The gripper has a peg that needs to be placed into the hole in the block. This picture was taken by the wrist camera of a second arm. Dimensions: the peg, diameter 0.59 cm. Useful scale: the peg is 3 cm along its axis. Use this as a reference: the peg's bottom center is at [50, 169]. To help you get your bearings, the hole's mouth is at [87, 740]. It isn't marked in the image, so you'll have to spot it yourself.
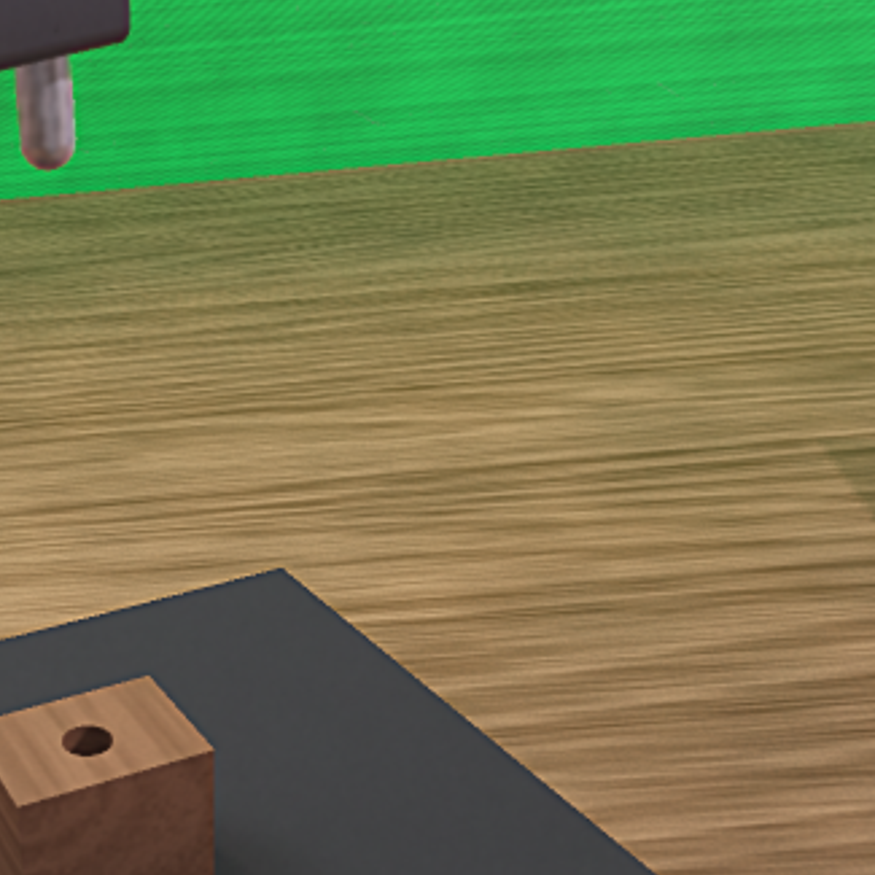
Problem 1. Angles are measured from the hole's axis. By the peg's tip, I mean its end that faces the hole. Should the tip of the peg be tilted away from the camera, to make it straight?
Yes
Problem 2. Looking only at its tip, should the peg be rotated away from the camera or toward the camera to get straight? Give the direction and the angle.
Away from the camera, 6.1°
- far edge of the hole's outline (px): [86, 725]
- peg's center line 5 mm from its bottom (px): [46, 120]
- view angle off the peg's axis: 83.6°
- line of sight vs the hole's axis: 53.8°
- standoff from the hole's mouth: 74.1 mm
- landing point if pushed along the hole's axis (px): [83, 739]
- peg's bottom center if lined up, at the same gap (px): [54, 169]
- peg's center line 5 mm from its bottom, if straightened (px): [47, 121]
